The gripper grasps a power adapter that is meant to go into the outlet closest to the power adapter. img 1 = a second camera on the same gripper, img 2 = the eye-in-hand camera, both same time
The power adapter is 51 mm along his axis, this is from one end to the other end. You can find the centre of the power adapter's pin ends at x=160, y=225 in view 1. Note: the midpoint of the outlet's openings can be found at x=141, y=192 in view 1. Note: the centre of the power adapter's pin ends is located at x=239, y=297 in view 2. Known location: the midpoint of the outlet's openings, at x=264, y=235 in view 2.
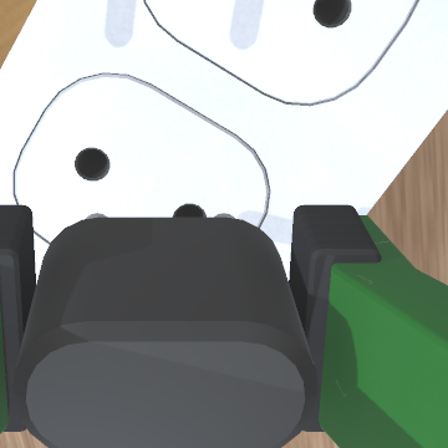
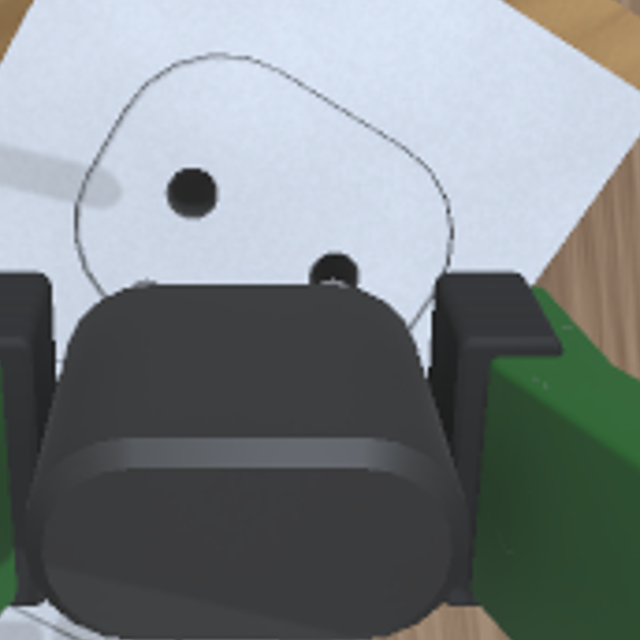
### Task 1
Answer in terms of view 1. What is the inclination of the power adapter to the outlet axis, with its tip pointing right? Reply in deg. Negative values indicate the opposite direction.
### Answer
-1

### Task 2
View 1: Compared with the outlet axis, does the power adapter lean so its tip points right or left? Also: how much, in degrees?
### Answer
1° left

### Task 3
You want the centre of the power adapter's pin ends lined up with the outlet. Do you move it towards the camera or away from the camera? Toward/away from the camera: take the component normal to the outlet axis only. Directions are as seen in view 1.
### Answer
away

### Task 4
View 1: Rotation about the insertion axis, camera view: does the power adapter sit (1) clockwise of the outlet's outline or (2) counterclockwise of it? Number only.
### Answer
2

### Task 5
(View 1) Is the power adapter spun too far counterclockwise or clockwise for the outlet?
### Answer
Counterclockwise

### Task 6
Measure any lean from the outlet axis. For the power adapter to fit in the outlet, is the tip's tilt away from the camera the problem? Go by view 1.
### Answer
Yes

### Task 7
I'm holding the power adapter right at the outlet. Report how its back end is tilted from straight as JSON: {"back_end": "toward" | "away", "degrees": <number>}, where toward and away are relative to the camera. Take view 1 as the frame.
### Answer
{"back_end": "toward", "degrees": 3}
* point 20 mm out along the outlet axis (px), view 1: x=139, y=241
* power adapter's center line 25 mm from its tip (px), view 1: x=162, y=295
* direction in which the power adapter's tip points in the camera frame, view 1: [0.00, -0.43, 0.90]
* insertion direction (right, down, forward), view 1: [0.01, -0.47, 0.88]
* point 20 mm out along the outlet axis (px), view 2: x=271, y=290
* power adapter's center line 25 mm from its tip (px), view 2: x=242, y=400
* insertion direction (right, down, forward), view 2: [-0.01, -0.39, 0.92]
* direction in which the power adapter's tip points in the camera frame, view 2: [0.00, -0.43, 0.90]
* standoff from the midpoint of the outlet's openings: 17.5 mm
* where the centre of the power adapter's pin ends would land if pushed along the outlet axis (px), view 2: x=236, y=249
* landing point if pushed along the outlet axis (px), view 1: x=160, y=183
